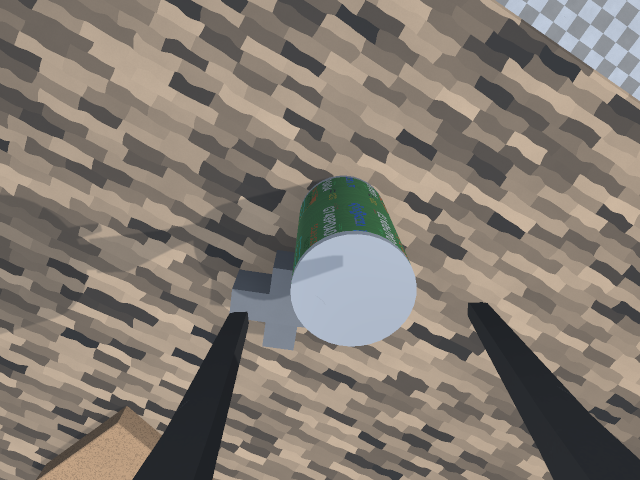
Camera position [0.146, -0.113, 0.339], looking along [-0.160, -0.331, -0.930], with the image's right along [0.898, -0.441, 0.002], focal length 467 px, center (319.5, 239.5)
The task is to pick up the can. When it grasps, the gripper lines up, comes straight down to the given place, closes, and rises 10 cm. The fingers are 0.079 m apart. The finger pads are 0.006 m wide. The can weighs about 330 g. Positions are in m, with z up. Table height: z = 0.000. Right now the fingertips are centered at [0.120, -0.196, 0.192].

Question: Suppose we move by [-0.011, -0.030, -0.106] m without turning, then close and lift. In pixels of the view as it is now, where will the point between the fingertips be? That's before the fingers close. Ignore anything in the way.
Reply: [347, 267]

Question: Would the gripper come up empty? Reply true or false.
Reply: false
